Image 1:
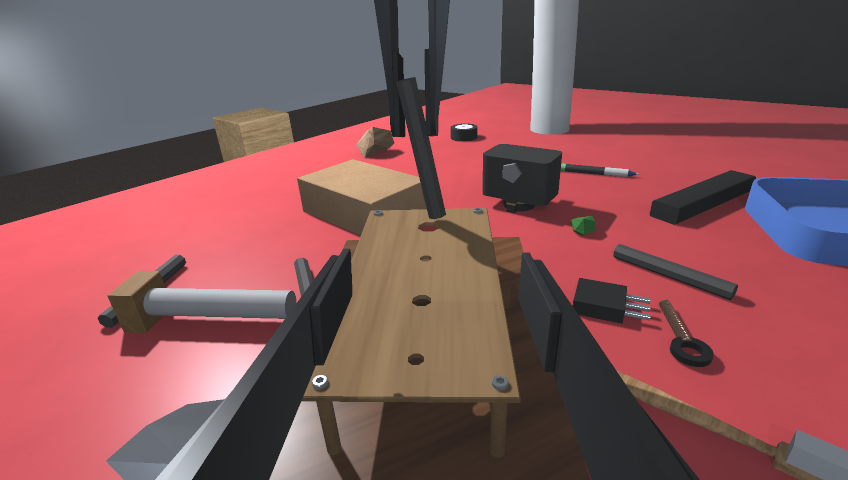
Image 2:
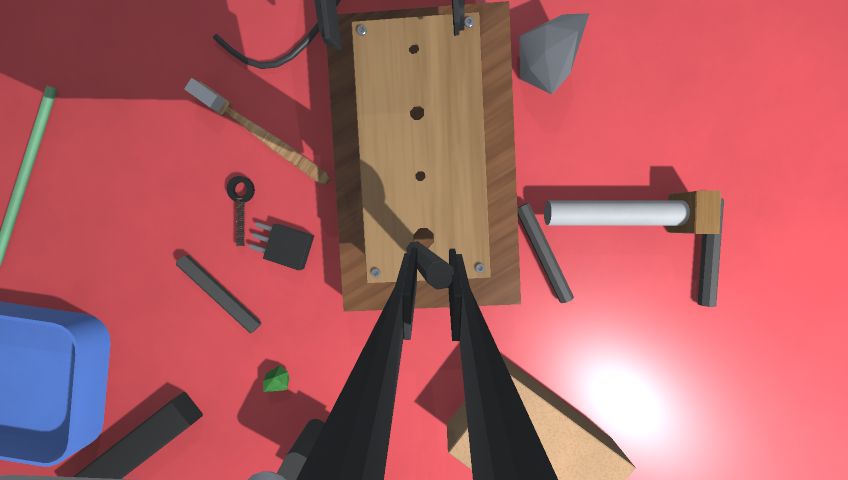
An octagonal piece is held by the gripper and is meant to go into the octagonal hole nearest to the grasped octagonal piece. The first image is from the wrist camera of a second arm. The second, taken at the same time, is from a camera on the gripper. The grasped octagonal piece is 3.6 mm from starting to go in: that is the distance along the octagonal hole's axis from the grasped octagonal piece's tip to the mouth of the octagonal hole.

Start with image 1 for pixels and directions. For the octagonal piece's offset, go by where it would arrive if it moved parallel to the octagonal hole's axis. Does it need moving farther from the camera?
No.
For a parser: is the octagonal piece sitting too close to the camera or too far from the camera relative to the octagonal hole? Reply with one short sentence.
It is too far from the camera.
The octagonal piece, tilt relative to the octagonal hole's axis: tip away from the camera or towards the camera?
towards
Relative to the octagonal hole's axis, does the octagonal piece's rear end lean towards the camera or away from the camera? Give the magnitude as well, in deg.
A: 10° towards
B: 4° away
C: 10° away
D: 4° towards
B
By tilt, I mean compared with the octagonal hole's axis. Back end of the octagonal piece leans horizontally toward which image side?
Left
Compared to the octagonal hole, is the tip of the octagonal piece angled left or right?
Right.
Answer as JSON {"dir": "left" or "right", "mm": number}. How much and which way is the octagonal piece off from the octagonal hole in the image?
{"dir": "right", "mm": 4.8}
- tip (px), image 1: x=437, y=215
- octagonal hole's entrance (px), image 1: x=428, y=226
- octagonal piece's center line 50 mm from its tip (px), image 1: x=416, y=123
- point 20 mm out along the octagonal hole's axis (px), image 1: x=427, y=191
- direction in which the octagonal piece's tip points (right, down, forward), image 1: [0.22, 0.89, 0.40]
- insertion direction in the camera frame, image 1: [0.05, 0.88, 0.47]
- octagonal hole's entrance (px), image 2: x=423, y=238
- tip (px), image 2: x=415, y=250
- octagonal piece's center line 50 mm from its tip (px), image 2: x=430, y=265
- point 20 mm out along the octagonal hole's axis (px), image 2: x=421, y=239
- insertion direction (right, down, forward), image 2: [0.04, -0.05, 1.00]
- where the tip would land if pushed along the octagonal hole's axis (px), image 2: x=415, y=249
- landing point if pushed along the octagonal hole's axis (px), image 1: x=437, y=221
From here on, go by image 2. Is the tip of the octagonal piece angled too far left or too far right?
Too far left
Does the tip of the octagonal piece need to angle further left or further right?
Further right
